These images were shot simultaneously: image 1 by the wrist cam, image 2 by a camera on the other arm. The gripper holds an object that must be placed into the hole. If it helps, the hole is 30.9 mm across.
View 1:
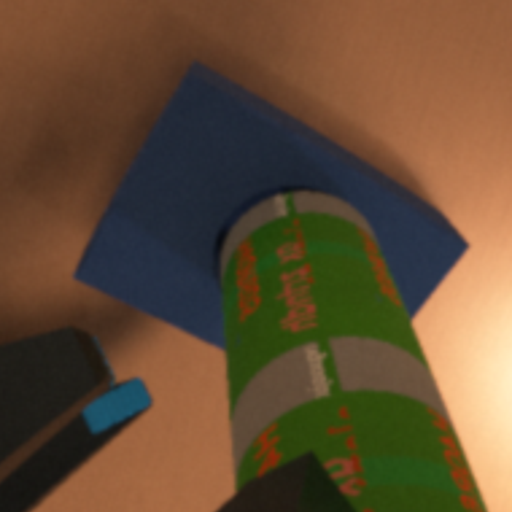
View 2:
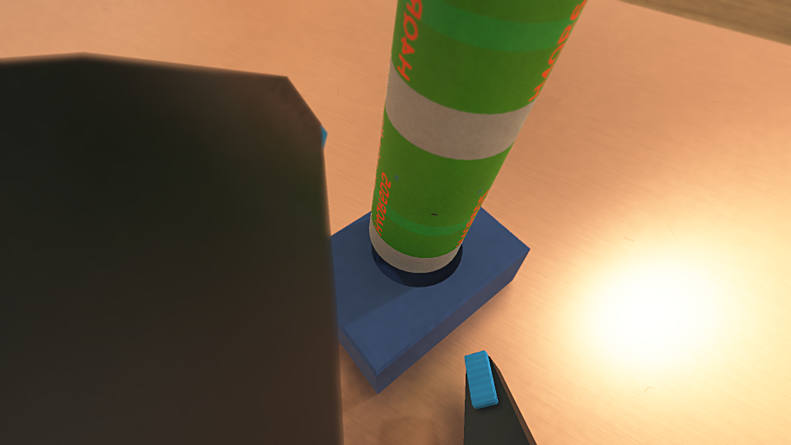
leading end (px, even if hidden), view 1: (299, 259)
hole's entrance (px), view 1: (290, 259)
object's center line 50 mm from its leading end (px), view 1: (336, 417)
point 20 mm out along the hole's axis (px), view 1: (299, 298)
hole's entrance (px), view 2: (416, 245)
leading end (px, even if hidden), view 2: (414, 234)
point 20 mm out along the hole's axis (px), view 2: (420, 210)
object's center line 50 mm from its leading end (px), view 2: (450, 117)
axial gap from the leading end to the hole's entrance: 4 mm
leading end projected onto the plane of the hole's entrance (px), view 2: (413, 241)
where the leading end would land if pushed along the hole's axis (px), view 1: (297, 252)
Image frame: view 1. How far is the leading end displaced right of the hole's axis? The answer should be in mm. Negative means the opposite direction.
+2
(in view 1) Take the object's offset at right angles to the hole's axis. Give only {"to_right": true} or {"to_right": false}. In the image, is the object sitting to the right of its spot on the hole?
{"to_right": true}
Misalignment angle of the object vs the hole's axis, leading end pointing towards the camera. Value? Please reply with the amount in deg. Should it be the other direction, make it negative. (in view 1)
+6
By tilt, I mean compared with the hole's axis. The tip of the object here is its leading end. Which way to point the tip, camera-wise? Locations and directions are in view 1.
Away from the camera.
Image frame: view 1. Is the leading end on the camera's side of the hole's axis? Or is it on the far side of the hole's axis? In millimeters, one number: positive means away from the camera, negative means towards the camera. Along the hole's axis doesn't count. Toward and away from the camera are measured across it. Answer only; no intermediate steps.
-1
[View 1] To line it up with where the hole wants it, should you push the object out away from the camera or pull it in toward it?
Push out
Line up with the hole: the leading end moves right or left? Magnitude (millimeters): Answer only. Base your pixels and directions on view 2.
right, 1 mm
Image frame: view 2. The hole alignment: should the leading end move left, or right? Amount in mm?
right, 1 mm
